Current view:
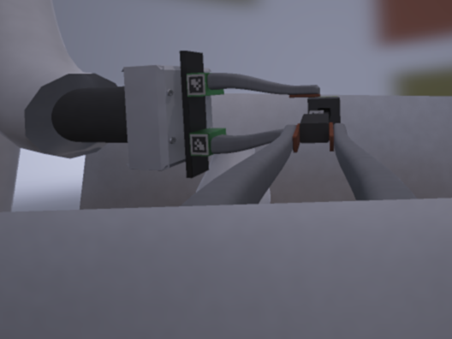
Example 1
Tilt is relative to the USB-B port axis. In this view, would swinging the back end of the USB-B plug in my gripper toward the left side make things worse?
Yes

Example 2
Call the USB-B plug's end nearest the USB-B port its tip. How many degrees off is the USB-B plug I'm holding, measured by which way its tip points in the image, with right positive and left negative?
2.2°

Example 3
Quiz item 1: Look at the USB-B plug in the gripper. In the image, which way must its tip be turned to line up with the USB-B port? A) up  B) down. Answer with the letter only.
B

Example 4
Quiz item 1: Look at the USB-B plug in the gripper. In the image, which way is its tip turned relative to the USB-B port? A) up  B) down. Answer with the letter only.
A

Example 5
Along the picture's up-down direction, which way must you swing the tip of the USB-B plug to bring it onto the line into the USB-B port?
Downward

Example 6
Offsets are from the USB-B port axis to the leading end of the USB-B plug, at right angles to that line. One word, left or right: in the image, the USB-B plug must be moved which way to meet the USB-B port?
right

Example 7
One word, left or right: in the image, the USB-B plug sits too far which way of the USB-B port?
left
